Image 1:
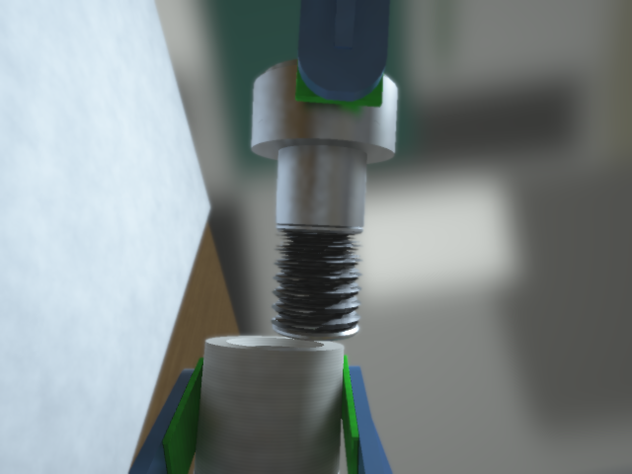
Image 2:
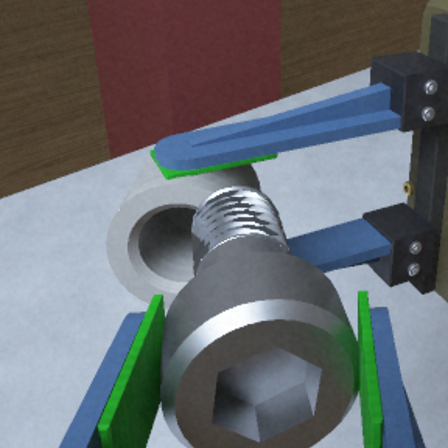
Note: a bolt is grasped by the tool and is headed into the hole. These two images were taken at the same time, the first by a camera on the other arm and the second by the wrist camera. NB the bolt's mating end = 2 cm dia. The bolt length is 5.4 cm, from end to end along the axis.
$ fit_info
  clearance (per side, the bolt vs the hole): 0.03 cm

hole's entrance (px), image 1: [275, 342]
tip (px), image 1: [315, 329]
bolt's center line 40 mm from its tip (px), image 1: [322, 148]
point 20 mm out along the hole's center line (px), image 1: [280, 263]
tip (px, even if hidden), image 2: [235, 222]
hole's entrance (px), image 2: [180, 249]
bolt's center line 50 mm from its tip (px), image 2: [263, 376]
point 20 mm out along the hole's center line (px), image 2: [163, 300]
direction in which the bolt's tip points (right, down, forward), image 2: [-0.24, -0.32, 0.91]
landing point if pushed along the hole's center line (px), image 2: [237, 213]
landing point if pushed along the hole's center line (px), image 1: [314, 350]
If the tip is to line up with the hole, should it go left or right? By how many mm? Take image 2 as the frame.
left, 10.6 mm
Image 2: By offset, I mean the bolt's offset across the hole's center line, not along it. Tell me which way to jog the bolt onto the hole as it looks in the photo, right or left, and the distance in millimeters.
Left, 10.6 millimeters
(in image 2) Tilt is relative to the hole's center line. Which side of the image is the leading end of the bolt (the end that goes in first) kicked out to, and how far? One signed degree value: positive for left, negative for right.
10°
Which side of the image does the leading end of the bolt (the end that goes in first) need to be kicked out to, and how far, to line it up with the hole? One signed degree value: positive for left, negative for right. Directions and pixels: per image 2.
-10°
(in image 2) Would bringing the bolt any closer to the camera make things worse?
Yes
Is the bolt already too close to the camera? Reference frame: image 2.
Yes
